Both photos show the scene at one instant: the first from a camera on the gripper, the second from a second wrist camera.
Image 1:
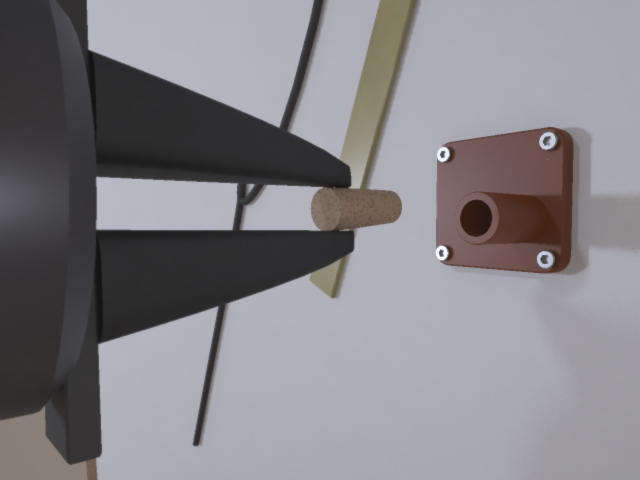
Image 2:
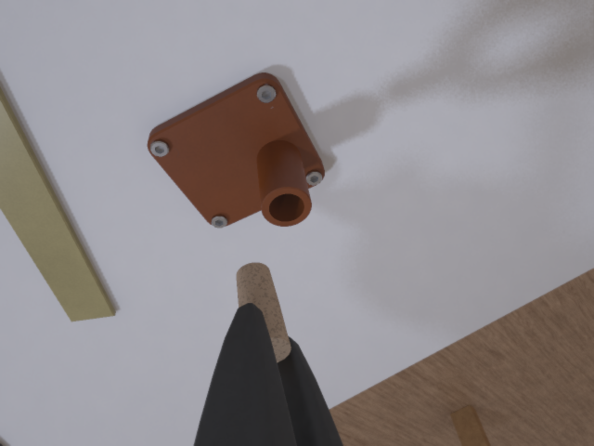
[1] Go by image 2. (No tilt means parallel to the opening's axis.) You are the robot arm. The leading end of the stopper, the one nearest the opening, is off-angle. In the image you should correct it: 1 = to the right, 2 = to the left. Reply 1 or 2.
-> 1

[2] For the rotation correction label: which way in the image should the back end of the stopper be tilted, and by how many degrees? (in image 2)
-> Left, 5°

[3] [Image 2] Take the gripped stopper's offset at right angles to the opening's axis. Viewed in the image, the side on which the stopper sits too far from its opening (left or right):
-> Left

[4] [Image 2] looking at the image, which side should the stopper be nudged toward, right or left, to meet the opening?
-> right

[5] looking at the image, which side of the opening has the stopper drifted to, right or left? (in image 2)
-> left

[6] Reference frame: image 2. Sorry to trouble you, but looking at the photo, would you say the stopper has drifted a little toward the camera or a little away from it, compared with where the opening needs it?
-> away

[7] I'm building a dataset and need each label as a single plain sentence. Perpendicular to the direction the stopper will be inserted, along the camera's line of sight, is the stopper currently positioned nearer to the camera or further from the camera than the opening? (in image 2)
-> It is positioned further from the camera.
